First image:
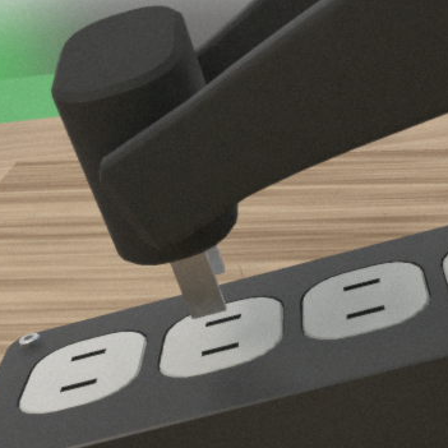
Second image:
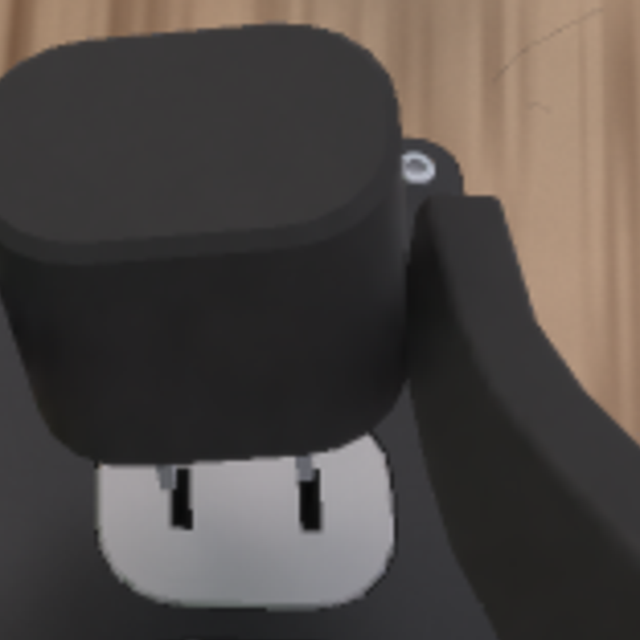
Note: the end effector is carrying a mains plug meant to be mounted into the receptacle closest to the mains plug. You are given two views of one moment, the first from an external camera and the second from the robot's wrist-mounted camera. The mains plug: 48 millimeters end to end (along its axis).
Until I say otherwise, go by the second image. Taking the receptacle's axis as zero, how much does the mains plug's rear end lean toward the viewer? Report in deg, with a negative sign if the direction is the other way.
2
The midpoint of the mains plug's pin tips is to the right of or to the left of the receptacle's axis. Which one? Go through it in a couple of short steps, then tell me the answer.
Tip at (236, 457), receptacle at (245, 498)
Gap along the axis ≈ 8.9 mm
Pushed straight in, it lands at (227, 503)
Its miss has a component of 16.6 px to the left
Scale that way ≈ 10.27 px/mm
Offset = 16.6 / 10.27 = 1.6 mm
Answer: Left
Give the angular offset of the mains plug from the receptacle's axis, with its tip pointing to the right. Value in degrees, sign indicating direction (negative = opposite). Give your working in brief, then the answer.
Tip at (236, 457)
30 mm back along its center line: (204, 274)
If it were straight, that would be at (272, 273)
The difference has a component of 66.4 px to the left
At about 12.42 px/mm, that's 66.4 / 12.42 = 5.3 mm
Its rear end leans asin(5.3 / 30) = 10° that way, so its tip points to the right
Answer: 10
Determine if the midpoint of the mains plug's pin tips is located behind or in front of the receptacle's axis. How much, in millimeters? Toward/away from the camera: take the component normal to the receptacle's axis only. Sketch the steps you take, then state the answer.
The second image: tip at (236, 457), receptacle at (245, 498)
The first image: tip at (209, 294), receptacle at (221, 334)
Let g be the gap along the axis, d the offset away from the second image's camera, and s the offset to the right in the second image
s ≈ -1.6 mm
In the second image it looks 3.6 mm out along the axis: 0.49 g + 0.87 d + 0.01 s = 3.6
In the first image it looks 7.5 mm out along the axis: 0.92 g + 0.14 d + 0.36 s = 7.5
Solving: g = 8.9 mm, d = -0.9 mm
Answer: 0.9 mm in front
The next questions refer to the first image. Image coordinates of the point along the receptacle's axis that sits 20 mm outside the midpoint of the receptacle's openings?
(188, 235)
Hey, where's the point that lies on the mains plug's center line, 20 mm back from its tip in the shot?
(174, 200)
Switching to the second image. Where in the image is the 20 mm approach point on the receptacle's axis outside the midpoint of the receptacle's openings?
(268, 391)
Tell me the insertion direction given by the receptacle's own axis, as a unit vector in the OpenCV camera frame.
[-0.07, 0.54, 0.84]
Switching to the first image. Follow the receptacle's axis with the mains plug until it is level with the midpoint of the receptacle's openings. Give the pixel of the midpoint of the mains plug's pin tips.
(224, 337)
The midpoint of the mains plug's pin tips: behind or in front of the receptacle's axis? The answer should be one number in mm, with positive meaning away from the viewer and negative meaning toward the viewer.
-1.8
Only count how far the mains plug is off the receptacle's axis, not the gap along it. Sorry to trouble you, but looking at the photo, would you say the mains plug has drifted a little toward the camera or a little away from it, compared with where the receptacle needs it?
toward
